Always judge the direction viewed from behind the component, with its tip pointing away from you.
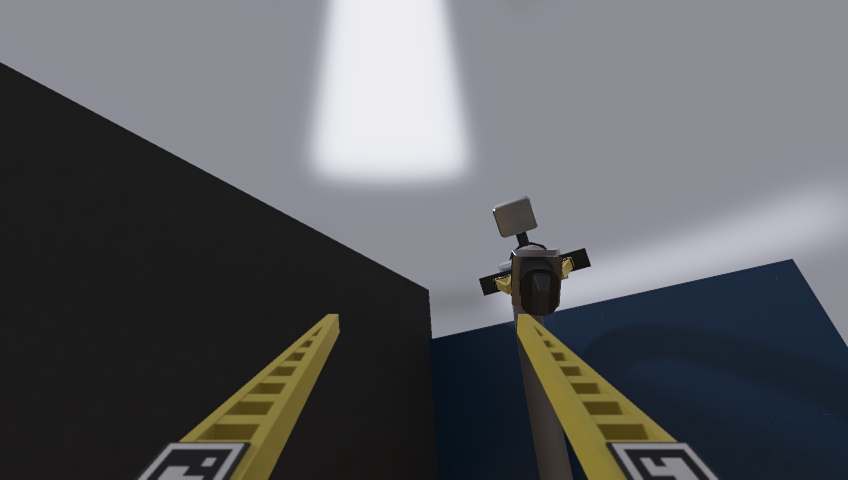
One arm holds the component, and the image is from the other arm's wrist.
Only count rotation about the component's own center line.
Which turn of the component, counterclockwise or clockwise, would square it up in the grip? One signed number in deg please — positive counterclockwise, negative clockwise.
-19
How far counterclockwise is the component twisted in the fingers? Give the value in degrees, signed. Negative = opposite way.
19
